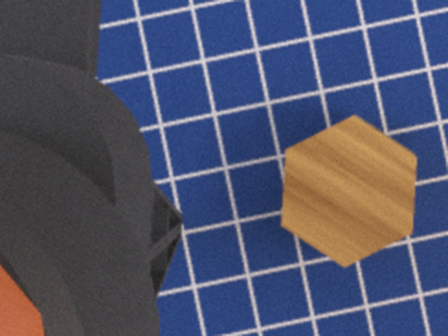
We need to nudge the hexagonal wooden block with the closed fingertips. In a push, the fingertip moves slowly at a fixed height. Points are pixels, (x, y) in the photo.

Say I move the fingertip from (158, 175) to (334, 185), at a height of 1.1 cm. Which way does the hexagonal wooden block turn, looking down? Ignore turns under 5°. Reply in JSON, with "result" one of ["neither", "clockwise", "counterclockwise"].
{"result": "neither"}
